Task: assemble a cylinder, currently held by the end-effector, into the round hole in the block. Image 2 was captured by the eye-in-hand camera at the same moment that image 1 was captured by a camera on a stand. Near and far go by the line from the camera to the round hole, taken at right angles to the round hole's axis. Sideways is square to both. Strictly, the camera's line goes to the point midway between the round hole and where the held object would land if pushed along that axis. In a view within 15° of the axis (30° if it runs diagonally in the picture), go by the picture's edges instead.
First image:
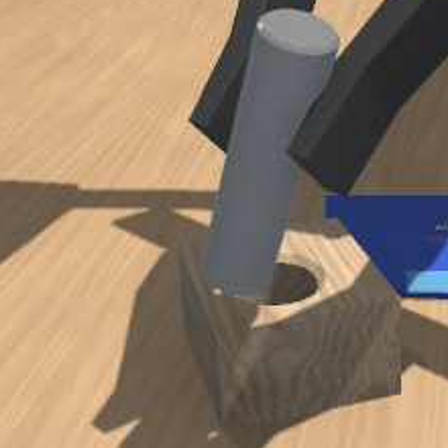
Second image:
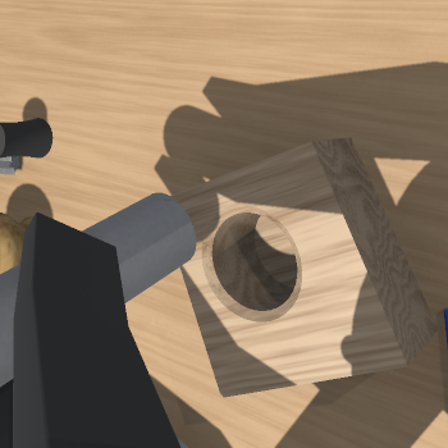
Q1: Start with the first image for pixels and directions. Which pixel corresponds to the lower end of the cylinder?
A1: (235, 272)
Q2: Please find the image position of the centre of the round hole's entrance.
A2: (275, 277)
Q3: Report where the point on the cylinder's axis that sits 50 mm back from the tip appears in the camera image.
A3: (281, 98)
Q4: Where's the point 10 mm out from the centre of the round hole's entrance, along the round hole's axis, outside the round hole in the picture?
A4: (273, 242)
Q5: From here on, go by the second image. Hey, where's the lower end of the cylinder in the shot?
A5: (170, 226)
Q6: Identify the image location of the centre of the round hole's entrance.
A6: (249, 262)
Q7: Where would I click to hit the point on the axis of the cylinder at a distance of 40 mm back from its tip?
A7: (35, 306)
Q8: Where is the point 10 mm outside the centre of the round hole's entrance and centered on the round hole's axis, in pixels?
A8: (229, 270)
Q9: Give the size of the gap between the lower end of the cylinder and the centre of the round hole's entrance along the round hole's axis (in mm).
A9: 10.1 mm
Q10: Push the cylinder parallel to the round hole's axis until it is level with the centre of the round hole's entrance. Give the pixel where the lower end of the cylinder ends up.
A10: (192, 220)
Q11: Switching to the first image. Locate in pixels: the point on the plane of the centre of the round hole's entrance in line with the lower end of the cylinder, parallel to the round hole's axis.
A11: (237, 309)
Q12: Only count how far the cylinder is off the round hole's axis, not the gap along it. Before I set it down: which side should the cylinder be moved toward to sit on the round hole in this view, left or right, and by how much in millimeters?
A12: Right, 9.6 millimeters
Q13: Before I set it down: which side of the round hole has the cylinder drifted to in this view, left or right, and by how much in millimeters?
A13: Left, 9.6 millimeters
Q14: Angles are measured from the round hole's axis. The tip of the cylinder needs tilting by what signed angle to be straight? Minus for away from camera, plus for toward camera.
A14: +13°
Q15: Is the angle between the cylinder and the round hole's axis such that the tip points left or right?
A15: Left
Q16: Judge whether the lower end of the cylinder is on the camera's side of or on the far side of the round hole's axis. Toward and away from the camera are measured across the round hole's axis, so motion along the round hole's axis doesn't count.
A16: Camera's side
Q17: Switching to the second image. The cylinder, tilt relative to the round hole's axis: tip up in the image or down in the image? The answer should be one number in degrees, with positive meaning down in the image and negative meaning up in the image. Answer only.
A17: -10
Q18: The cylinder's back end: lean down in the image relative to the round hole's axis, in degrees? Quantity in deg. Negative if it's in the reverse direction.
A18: 10
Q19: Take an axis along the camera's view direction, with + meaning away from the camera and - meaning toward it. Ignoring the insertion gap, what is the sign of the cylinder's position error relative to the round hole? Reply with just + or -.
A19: +
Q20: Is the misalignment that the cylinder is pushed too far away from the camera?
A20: Yes
